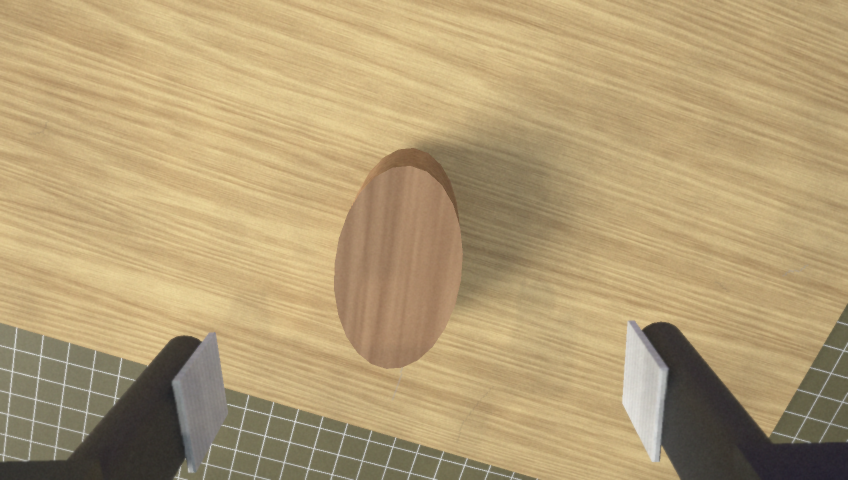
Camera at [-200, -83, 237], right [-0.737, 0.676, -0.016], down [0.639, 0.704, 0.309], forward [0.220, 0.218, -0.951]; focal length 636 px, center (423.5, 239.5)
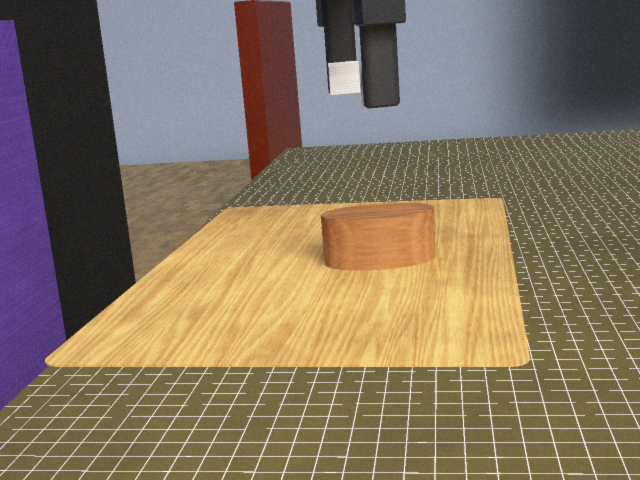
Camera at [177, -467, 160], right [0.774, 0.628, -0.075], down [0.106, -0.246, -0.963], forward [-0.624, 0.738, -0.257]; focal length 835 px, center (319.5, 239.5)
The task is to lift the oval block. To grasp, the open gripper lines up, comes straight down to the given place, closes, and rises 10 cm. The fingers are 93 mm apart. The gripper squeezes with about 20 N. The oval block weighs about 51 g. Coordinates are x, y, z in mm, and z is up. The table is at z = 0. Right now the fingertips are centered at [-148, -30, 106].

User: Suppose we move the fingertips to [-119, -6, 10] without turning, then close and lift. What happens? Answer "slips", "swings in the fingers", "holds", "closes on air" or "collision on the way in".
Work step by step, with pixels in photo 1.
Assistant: Open fingertips: [295, 332] and [531, 325]
Their height above the table: 10 mm
Way in: clear.
The fingers overlap it by 24 mm from their tips.
Width at the pads: 33 mm
Once gripped, the pads press on it about 25° from head-on.
Weight: about 51 g
Center of mass: [400, 256], 31 mm horizontally from the middle of where it's gripped
The pads can hold that.
Answer: holds
